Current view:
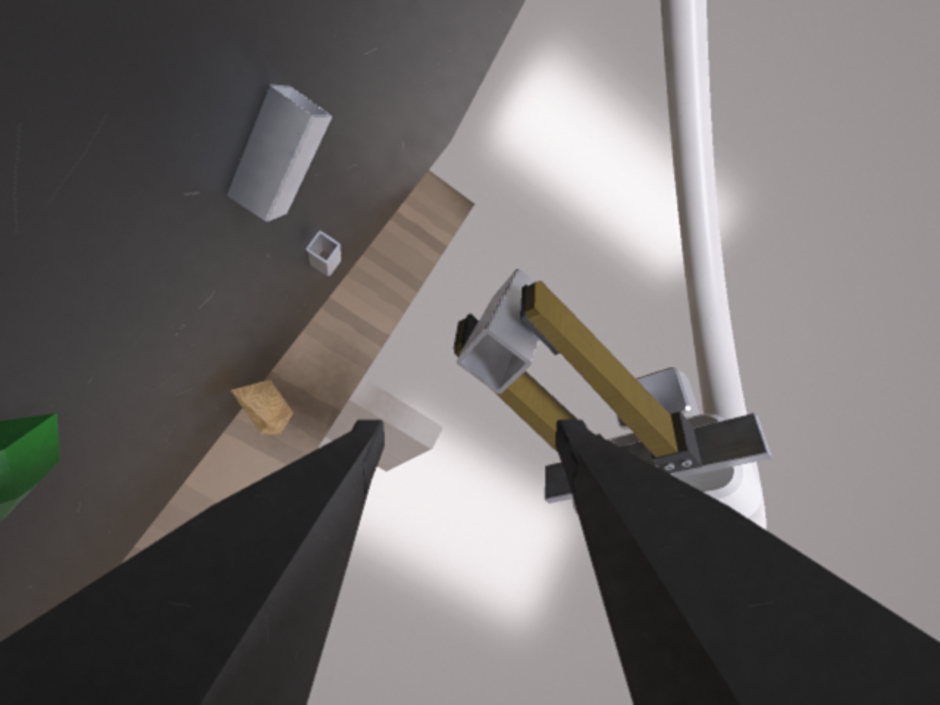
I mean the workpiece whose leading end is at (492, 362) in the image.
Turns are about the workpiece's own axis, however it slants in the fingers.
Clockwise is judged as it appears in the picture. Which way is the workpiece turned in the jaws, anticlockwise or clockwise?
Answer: Anticlockwise
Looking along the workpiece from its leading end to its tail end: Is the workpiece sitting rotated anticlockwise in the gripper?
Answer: Yes
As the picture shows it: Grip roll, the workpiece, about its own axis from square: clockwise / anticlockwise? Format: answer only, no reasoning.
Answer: Anticlockwise
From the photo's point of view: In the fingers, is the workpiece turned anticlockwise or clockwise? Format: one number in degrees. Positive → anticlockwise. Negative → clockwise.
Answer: 20
